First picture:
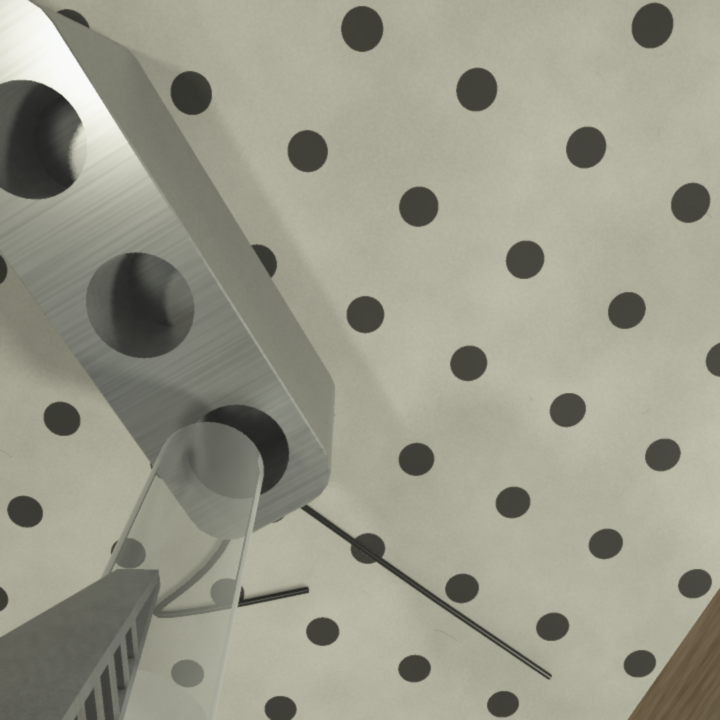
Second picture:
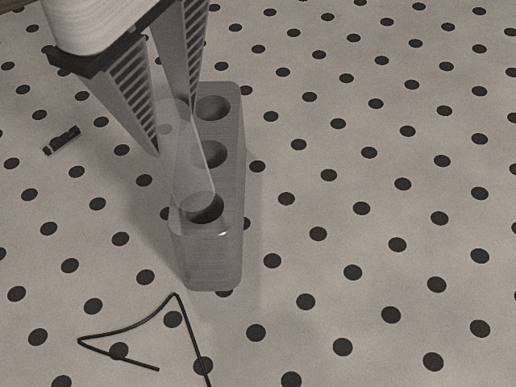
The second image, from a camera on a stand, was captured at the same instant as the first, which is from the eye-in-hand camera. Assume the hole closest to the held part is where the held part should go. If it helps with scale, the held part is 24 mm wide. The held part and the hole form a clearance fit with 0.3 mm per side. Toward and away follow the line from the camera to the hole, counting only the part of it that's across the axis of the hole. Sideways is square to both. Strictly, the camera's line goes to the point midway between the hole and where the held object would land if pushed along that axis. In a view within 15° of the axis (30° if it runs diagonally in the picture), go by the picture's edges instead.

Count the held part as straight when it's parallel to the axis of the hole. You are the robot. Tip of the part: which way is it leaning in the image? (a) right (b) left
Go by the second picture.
a

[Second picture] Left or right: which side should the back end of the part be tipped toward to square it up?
Right

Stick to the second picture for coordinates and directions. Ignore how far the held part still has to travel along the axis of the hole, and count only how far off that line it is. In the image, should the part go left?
No

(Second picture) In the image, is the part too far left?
Yes

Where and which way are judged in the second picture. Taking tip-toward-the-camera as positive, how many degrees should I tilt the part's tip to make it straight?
5 degrees

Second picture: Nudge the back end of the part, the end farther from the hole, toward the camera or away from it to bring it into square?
Away from it

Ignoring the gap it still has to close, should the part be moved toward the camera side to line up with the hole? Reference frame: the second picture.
Yes

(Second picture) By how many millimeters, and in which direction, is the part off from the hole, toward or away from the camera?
3.4 mm away from the camera

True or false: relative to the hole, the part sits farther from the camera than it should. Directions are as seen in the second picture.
True
